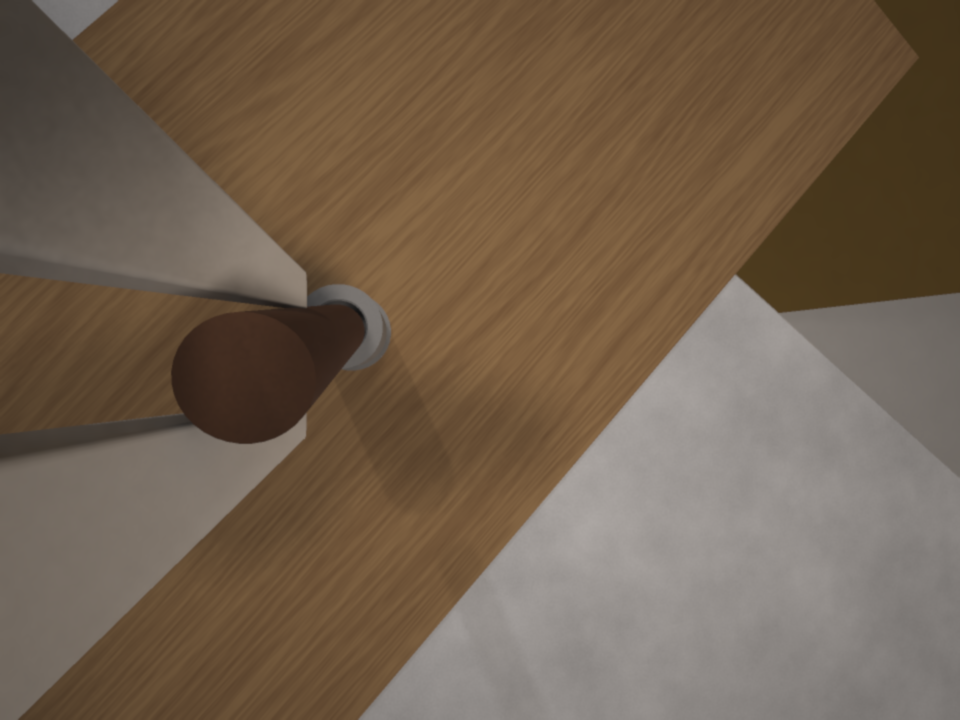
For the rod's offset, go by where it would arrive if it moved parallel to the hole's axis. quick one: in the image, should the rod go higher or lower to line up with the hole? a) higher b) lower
a

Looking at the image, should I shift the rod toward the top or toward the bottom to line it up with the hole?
Shift it toward the top of the image.

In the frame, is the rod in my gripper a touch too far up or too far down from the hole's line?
down

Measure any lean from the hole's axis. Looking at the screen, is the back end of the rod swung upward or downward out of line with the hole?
downward

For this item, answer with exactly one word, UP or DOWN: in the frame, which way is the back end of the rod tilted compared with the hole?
DOWN

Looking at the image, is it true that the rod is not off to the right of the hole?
No

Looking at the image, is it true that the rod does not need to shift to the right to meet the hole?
Yes
